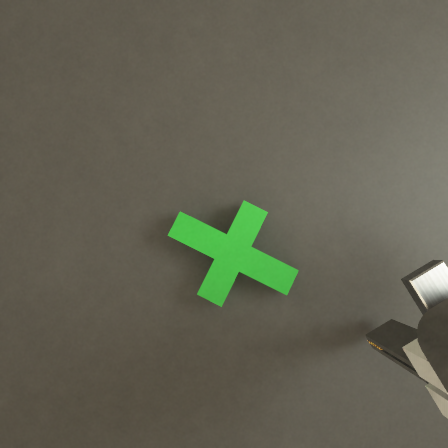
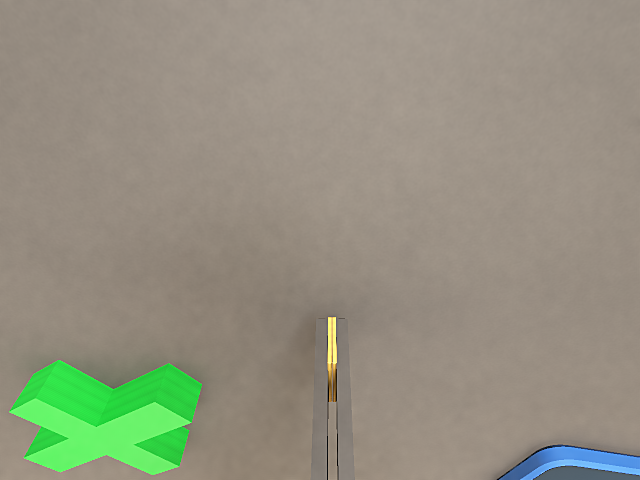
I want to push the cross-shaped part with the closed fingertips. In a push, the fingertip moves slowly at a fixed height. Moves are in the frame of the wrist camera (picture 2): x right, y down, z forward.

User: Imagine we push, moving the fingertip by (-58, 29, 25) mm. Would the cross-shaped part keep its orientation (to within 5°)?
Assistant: Yes.

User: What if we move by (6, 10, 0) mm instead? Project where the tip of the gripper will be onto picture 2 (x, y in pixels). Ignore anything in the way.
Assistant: (354, 374)
